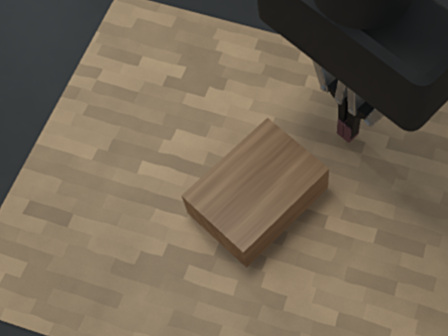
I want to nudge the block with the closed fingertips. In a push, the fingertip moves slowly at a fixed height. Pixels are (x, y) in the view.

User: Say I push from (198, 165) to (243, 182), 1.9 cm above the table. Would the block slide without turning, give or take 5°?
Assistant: Yes
